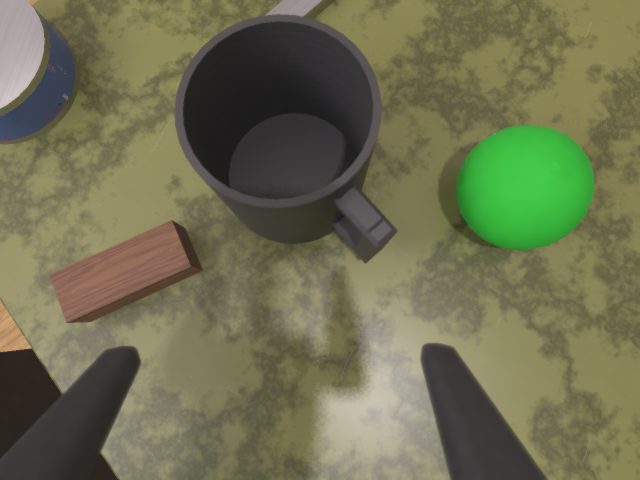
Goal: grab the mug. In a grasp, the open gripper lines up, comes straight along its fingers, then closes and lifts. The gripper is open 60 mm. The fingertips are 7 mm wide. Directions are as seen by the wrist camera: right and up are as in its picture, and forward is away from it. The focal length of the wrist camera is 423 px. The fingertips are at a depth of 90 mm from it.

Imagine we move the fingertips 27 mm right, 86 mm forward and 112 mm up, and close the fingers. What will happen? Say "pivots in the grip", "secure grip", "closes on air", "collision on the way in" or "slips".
closes on air

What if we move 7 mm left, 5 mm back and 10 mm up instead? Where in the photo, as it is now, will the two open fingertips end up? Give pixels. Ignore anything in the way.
(95, 313) and (391, 310)

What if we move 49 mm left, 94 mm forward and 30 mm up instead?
(119, 227) and (256, 225)
